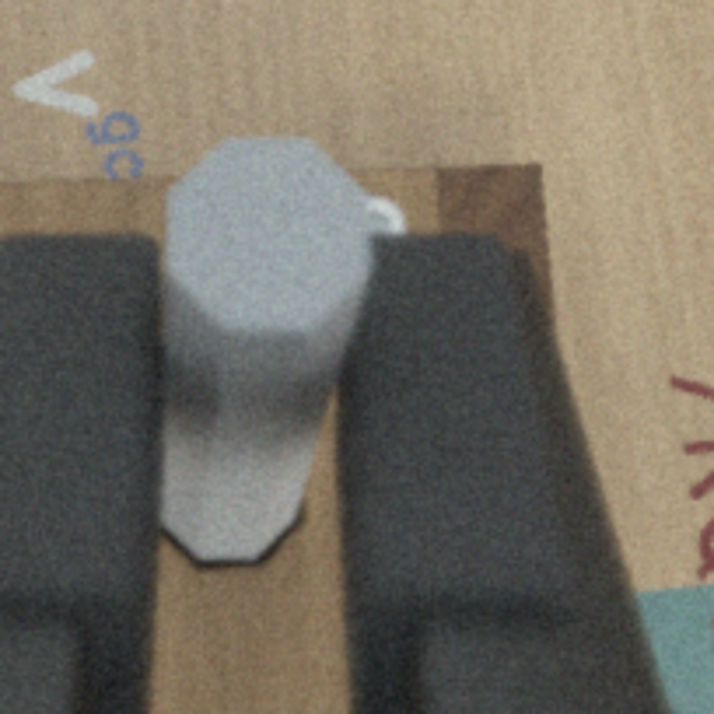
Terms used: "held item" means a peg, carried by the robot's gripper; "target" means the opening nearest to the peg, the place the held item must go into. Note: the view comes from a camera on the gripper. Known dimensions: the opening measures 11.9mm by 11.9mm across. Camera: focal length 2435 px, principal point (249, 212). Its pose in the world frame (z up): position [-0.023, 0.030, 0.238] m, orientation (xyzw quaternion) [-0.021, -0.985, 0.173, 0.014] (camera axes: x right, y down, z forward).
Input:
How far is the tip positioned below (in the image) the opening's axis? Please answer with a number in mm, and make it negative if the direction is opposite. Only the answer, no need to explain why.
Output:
1.0
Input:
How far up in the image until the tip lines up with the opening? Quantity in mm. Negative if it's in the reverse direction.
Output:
1.0
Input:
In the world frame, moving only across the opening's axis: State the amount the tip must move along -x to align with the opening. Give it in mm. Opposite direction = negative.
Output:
0.1
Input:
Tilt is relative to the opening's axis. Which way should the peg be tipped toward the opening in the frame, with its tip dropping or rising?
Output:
dropping
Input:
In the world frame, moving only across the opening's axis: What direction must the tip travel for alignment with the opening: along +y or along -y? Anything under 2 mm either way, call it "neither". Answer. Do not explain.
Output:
neither
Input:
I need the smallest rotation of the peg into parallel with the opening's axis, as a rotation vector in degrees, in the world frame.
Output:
[2, 1, 0]
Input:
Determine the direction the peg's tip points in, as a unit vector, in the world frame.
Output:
[0.02, -0.03, -1.00]
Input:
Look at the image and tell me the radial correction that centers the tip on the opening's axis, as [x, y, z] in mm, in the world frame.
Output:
[-0.1, -1.0, 0.0]
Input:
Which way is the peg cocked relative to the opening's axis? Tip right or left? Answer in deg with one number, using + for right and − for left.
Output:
-1
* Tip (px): (226, 491)
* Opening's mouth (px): (226, 491)
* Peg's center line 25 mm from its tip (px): (238, 414)
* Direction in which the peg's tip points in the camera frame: [-0.04, 0.31, 0.95]
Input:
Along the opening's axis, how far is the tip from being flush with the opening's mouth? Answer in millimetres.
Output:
Unclear when looking along the axis: about 1 to 22 mm. A side view would help.
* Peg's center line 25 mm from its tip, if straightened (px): (230, 403)
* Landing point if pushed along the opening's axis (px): (225, 504)
